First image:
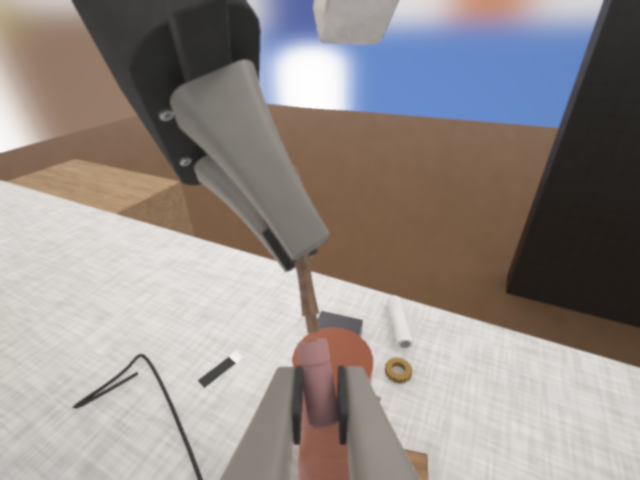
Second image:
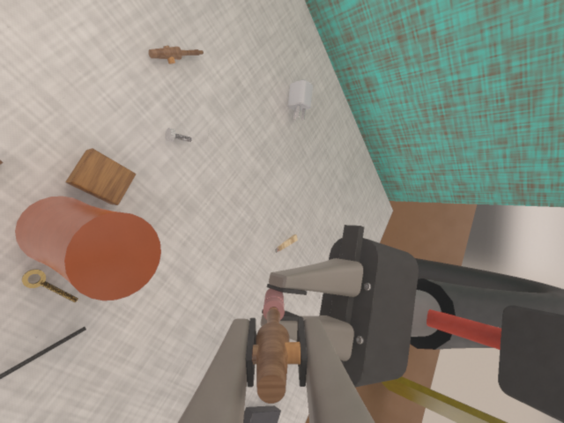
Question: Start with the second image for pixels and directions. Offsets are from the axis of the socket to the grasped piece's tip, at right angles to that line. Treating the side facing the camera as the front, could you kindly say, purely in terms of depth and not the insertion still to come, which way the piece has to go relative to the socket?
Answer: Toward the back

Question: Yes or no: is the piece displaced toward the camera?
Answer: Yes

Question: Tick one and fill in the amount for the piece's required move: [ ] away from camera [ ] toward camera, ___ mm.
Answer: Away from camera, 1 mm
